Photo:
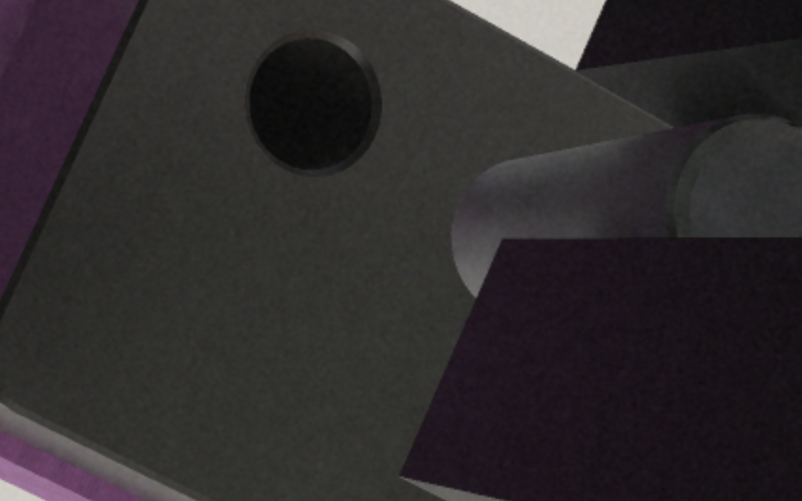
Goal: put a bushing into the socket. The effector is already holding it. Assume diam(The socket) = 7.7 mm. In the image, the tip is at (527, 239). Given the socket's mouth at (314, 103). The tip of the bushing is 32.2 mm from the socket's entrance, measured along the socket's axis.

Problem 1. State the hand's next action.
Tilt the bushing's back end 2 degrees down in the image and 4 degrees away from the camera, pivoting on its tip. Move the bushing 7.7 mm up in the image and 6.2 mm away from the camera. Then guide it straight in.
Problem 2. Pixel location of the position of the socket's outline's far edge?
(374, 96)
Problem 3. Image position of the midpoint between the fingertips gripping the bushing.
(691, 243)
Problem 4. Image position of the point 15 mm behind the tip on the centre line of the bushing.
(730, 217)
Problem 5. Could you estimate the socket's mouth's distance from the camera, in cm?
11.9 cm
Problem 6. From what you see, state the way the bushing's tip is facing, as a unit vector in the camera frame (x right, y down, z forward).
[-0.15, 0.05, 0.99]
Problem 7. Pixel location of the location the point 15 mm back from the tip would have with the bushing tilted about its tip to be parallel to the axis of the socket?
(760, 232)
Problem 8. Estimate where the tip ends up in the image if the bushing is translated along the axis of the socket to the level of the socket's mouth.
(228, 248)
